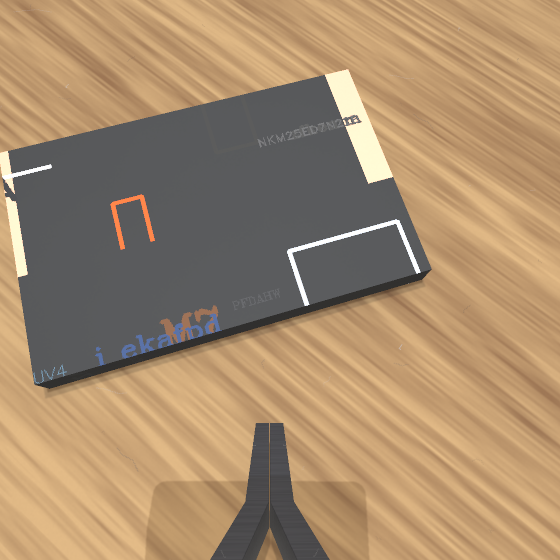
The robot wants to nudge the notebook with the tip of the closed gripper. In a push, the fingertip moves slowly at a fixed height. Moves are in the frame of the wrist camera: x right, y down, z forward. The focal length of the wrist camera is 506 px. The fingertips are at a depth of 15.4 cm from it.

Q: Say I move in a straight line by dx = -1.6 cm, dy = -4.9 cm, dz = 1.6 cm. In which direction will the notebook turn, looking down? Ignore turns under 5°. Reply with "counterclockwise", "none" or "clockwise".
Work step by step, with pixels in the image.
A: The push goes from (269, 435) to (224, 274).
In the image, it goes mostly up.
The center of mass is at (210, 216).
The push's line passes through the center of mass.
Pushing up, through the center of mass, slides it with almost no turn.
Answer: none
